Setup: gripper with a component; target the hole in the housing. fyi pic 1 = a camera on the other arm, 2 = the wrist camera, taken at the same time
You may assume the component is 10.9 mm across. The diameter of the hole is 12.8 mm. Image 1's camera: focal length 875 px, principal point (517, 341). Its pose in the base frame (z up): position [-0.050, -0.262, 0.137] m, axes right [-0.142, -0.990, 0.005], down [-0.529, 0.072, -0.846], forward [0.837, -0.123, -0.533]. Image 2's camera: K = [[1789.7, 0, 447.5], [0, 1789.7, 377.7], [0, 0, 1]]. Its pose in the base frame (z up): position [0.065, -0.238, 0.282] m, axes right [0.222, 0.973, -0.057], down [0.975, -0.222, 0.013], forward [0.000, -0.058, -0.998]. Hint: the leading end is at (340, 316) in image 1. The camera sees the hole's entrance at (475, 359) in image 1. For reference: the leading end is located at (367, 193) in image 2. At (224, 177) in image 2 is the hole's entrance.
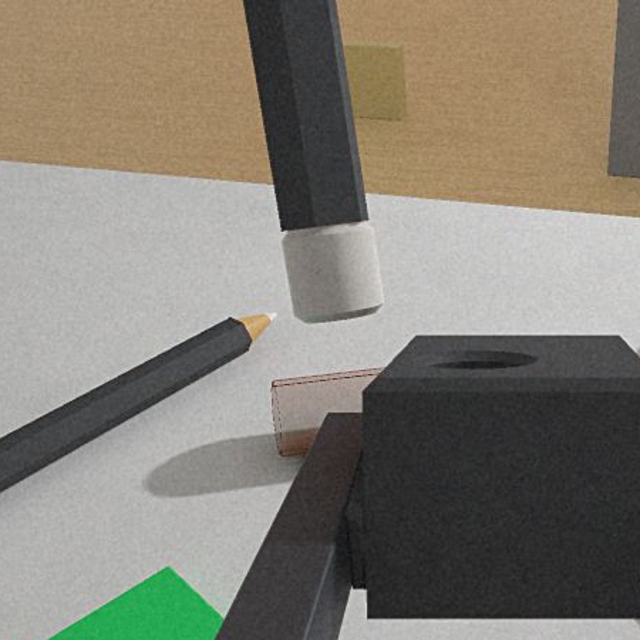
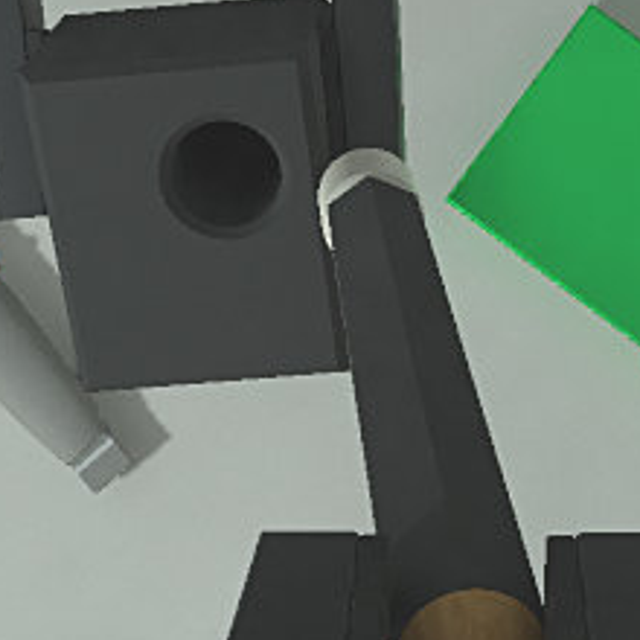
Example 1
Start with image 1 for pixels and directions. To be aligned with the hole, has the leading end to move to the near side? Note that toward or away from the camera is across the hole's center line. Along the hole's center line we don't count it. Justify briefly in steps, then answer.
Image 1: leading end at (340, 316), hole at (475, 359)
Image 2: leading end at (367, 193), hole at (224, 177)
Let g be the gap along the axis, d the offset away from image 1's camera, and s the offset to the right in image 1
s ≈ -16.2 mm
In image 1 it looks 5.3 mm out along the axis: 0.99 g + 0.15 d + 0.01 s = 5.3
In image 2 it looks -4.2 mm out along the axis: 0.35 g + 0.76 d + 0.54 s = -4.2
Solving: g = 5.0 mm, d = 3.7 mm
Answer: Yes
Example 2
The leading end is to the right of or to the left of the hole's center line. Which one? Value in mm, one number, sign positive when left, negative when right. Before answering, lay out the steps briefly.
Leading end at (340, 316), hole at (475, 359)
Gap along the axis ≈ 5.0 mm
Pushed straight in, it lands at (341, 357)
Its miss has a component of 133.9 px left
Scale that way ≈ 8.29 px/mm
Offset = 133.9 / 8.29 = 16.2 mm
Answer: 16.2
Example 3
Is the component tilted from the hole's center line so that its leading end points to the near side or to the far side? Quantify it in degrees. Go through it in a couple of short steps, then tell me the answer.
If it were straight, the component would be seen about 84° from end-on
It's seen about 84° from end-on
Its tail end leans 84 - 84 = 0°
Answer: 0°
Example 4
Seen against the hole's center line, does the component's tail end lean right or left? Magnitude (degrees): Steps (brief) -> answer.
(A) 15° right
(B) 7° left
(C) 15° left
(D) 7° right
Leading end at (340, 316)
30 mm back along its center line: (300, 63)
If it were straight, that would be at (334, 62)
The difference has a component of 33.3 px left
At about 8.73 px/mm, that's 33.3 / 8.73 = 3.8 mm
Its tail end leans asin(3.8 / 30) = 7° that way, so its leading end points right
Answer: B
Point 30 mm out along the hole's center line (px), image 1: (474, 104)
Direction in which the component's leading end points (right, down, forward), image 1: [0.12, 0.98, 0.16]
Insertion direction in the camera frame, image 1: [0.00, 0.99, 0.13]
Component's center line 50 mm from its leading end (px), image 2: (406, 365)
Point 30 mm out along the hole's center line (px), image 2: (186, 277)
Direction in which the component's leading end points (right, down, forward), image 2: [-0.11, -0.39, 0.91]
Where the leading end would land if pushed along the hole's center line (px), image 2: (369, 178)
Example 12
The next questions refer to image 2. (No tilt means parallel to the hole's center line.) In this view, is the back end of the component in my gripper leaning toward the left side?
No
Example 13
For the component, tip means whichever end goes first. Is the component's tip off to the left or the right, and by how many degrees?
The left, 6°
